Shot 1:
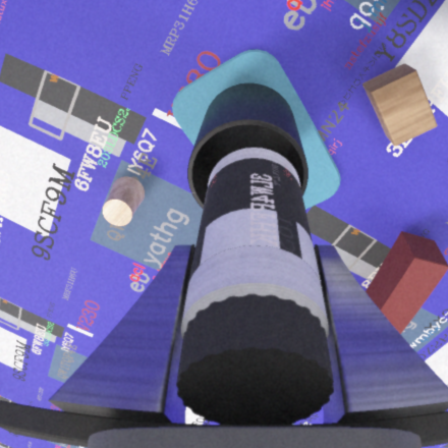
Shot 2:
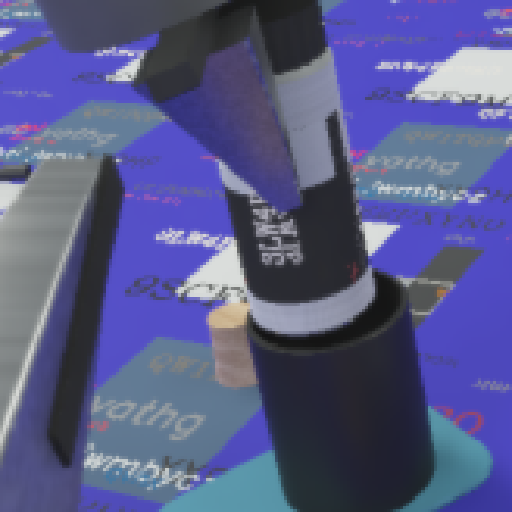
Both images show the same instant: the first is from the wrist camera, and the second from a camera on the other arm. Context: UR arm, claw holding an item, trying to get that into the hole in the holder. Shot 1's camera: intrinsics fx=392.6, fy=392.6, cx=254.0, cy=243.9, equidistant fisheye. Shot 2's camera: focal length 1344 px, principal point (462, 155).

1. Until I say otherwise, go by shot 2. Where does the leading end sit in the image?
(314, 306)
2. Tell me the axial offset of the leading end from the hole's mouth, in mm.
1.9 mm
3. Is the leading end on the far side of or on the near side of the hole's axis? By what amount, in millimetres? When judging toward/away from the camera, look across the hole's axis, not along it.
near side, 1.8 mm
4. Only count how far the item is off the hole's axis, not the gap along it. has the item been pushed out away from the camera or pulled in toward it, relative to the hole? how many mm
pulled in toward the camera, 1.8 mm
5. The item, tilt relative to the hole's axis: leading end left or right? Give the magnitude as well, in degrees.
0°
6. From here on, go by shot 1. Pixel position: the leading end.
(254, 187)
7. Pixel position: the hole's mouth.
(247, 177)
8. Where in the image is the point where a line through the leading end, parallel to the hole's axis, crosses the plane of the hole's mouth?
(254, 184)
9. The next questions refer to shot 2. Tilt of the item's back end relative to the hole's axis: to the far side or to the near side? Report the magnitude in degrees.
0°
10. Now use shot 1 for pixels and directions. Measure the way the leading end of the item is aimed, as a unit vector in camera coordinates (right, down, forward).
[0.00, -0.60, 0.80]
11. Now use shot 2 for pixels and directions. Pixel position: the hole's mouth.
(326, 306)
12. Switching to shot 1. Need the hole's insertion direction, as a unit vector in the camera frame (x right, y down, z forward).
[0.00, -0.60, 0.80]
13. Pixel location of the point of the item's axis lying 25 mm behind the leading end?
(254, 229)
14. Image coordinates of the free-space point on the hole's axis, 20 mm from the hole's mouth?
(246, 209)
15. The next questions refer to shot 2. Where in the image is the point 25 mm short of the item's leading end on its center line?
(296, 215)
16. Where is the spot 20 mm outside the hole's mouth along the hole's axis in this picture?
(312, 235)
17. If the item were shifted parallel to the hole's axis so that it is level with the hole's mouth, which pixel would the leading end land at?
(315, 312)
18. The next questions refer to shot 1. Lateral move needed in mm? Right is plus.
-2.1 mm
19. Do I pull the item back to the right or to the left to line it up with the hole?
left
